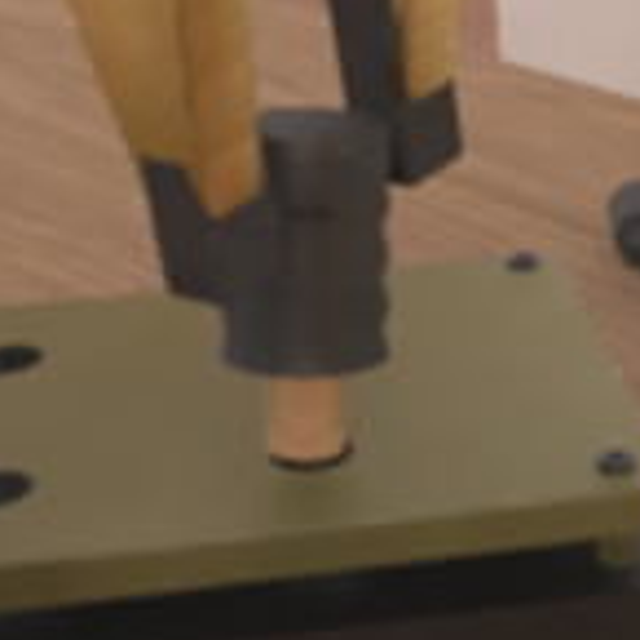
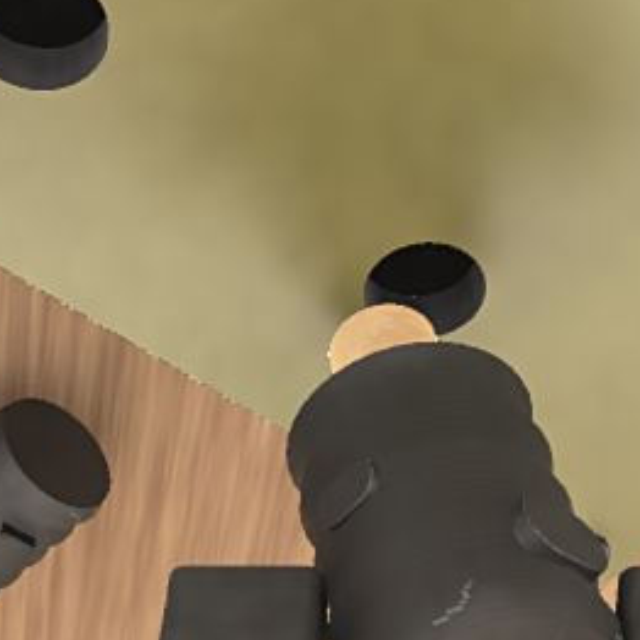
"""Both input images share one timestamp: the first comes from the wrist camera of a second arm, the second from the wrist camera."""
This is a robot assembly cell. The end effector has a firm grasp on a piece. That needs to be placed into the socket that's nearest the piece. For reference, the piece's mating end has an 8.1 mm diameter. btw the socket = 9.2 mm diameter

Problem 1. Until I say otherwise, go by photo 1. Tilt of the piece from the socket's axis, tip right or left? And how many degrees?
left, 5°
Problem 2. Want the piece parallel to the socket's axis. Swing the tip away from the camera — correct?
yes
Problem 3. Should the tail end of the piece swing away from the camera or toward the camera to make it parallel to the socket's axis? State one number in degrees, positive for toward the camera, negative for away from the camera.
5
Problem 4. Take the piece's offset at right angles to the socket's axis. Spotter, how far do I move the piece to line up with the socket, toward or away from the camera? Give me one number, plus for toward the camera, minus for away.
-4.4 mm
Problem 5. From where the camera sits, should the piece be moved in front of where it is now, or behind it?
behind
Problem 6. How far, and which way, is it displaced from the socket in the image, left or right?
0.6 mm left
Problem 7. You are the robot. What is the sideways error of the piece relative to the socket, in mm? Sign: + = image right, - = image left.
-0.6 mm
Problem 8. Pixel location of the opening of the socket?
[312, 452]
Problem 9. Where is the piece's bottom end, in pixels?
[305, 447]
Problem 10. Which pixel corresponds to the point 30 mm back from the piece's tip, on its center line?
[303, 166]
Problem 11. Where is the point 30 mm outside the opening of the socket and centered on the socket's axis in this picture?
[285, 186]
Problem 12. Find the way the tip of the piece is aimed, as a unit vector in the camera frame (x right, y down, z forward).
[-0.03, 0.95, 0.31]
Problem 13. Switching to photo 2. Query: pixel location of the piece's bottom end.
[381, 344]
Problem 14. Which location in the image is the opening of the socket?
[425, 291]
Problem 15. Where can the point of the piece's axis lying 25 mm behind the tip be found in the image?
[460, 592]
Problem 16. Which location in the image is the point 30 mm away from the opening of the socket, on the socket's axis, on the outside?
[469, 596]
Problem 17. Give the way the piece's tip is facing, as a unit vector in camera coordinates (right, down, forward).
[-0.24, -0.71, 0.66]
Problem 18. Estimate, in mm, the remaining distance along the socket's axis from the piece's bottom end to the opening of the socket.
2.7 mm
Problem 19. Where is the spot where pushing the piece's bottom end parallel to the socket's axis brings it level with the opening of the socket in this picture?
[378, 321]
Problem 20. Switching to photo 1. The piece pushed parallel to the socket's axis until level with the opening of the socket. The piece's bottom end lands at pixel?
[308, 470]
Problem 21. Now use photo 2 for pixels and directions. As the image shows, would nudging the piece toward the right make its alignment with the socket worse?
No
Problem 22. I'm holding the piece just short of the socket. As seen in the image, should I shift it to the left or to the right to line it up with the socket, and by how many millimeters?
To the right, 3.8 mm
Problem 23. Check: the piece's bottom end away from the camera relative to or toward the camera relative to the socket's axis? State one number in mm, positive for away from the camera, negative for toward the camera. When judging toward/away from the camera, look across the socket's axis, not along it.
2.3
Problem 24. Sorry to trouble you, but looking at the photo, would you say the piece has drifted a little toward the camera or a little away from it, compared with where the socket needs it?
away
